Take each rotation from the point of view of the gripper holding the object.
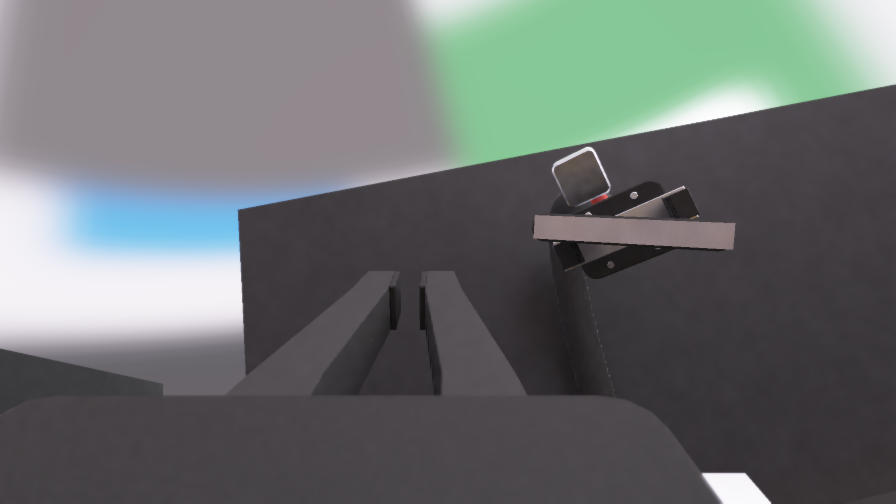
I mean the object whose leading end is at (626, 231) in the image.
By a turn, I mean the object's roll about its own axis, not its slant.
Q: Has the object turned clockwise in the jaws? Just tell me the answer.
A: No
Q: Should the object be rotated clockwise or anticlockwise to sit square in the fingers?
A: Clockwise
